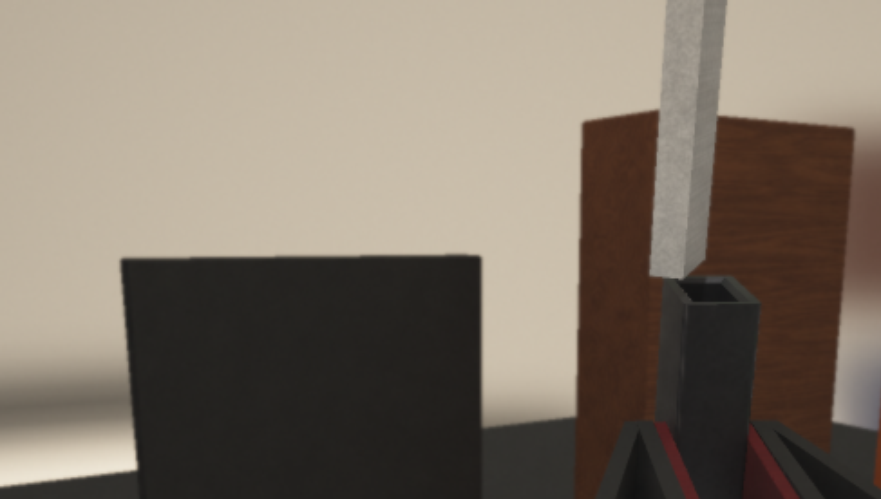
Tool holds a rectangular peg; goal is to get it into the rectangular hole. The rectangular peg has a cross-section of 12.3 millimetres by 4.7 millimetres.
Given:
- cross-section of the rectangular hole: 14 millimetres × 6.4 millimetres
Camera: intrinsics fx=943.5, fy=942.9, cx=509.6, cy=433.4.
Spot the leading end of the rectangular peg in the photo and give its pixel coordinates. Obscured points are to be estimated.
(678, 267)
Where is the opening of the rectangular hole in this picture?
(709, 288)
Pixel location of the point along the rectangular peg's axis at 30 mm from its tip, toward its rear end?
(695, 36)
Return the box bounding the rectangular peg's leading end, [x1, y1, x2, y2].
[649, 255, 705, 279]
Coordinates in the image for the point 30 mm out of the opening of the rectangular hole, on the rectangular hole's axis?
(726, 61)
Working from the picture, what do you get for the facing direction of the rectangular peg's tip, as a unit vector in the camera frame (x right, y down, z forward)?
[0.00, 0.91, 0.41]
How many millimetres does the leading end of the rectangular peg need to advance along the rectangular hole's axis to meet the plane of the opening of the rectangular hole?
3.1 mm
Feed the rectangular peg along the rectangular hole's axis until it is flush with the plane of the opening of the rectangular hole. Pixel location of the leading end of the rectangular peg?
(676, 288)
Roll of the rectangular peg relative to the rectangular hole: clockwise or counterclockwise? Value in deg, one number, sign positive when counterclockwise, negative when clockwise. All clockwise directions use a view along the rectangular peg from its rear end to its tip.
-25
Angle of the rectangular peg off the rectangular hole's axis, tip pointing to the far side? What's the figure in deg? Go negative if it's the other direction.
3
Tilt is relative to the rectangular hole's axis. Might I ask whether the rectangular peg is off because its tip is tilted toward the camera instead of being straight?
No
